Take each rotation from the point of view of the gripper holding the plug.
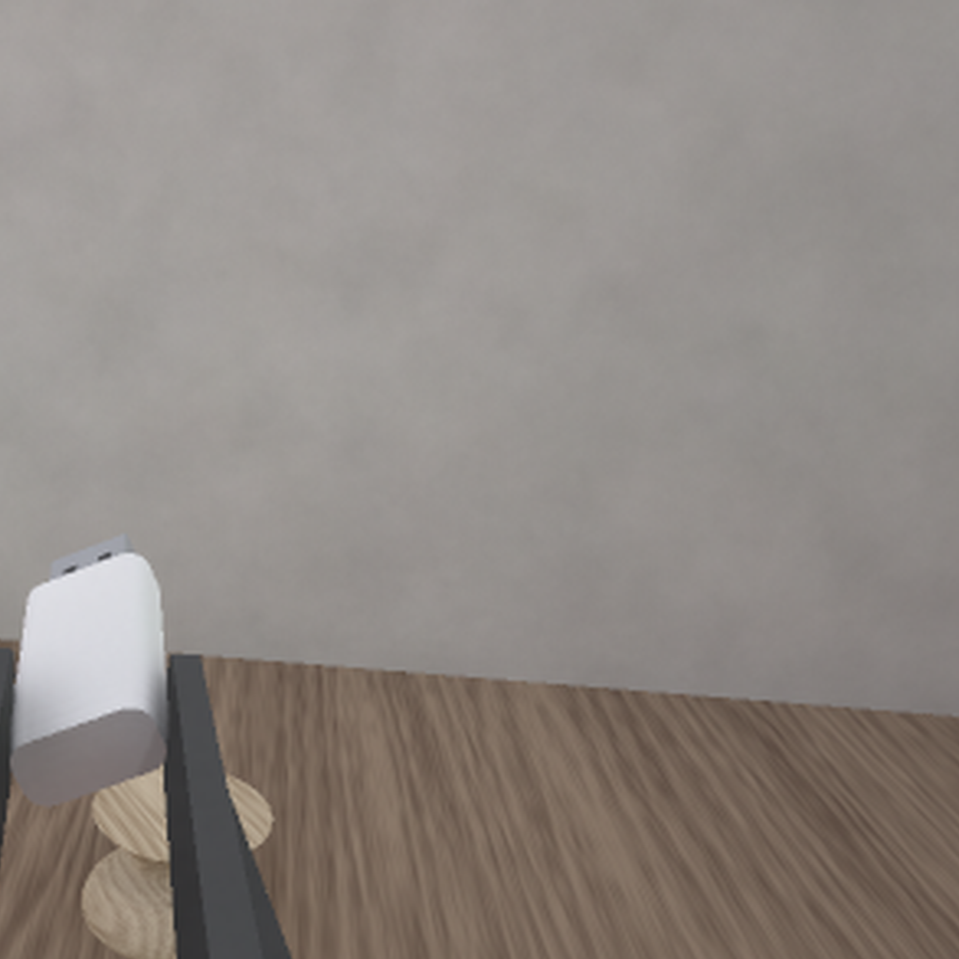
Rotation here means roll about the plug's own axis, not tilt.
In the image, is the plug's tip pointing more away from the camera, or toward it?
Away
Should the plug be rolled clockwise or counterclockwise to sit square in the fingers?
Clockwise
